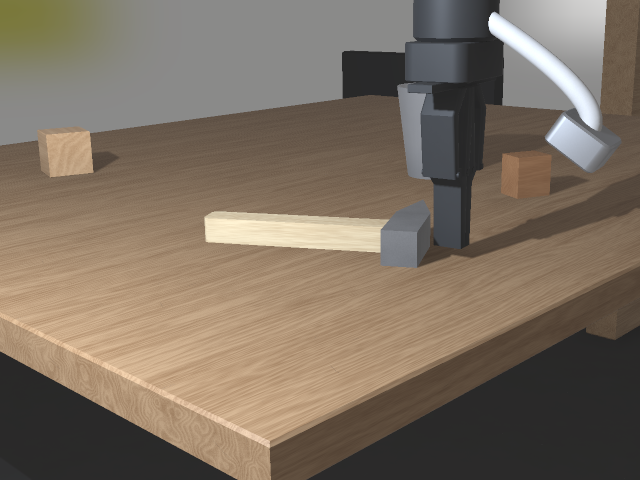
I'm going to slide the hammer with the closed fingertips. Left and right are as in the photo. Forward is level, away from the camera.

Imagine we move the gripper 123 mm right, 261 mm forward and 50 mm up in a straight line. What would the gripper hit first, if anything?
Nothing
